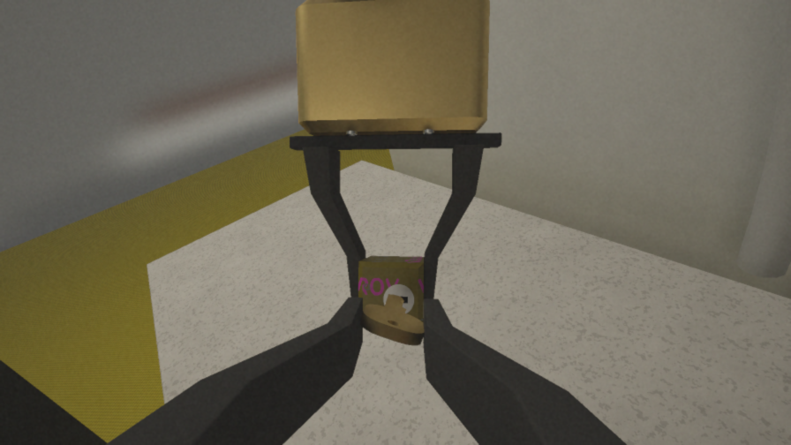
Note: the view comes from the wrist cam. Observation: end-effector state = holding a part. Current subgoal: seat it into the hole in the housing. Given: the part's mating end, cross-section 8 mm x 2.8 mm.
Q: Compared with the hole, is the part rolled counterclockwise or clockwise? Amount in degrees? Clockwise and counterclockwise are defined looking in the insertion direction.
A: clockwise, 17°
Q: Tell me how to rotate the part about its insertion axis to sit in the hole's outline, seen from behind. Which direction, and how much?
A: Counterclockwise, 17 degrees
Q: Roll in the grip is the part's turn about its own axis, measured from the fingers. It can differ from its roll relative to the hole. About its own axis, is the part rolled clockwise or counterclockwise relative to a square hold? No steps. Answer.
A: clockwise
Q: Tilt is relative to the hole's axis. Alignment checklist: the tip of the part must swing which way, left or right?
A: right
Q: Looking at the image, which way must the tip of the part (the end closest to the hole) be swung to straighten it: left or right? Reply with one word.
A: right
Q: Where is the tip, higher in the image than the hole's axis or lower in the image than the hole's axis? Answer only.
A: higher
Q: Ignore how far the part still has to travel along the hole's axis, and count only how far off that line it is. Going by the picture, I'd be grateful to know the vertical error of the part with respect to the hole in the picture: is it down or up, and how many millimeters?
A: Up, 3 mm
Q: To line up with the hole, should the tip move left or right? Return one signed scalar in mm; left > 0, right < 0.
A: 0
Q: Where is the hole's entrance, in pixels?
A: (398, 299)
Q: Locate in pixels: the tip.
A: (396, 298)
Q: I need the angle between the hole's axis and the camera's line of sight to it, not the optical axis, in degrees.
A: 13°
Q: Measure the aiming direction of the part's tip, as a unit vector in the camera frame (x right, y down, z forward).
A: [0.04, 0.01, 1.00]
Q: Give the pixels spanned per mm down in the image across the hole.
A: 2.2
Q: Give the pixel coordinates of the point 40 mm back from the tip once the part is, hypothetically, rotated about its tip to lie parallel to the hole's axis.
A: (383, 324)
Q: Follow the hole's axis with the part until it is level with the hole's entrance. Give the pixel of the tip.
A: (399, 294)
